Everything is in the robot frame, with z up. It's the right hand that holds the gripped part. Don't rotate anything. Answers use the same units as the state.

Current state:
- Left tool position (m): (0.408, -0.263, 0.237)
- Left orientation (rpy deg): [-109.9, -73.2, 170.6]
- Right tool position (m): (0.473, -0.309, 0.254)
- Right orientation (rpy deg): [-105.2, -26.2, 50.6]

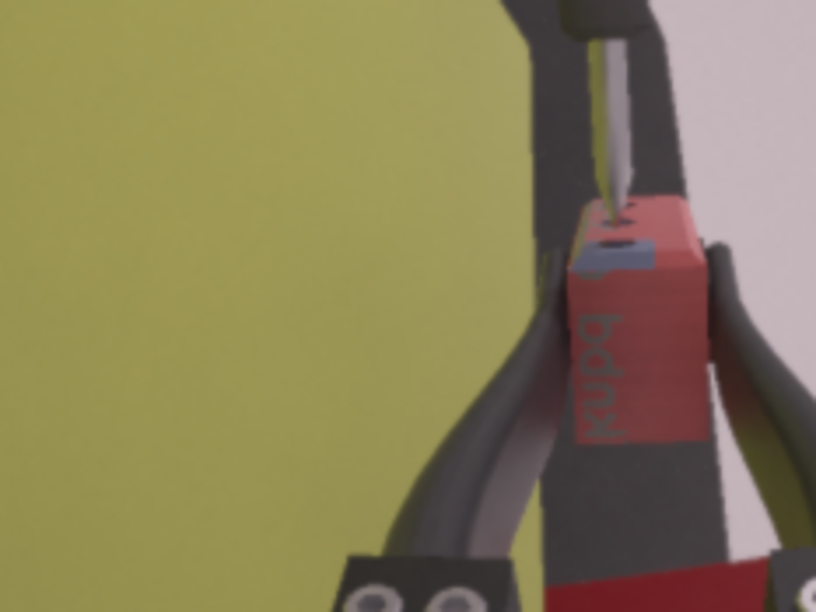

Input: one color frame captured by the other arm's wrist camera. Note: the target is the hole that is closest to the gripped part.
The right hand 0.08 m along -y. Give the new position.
(0.473, -0.389, 0.254)
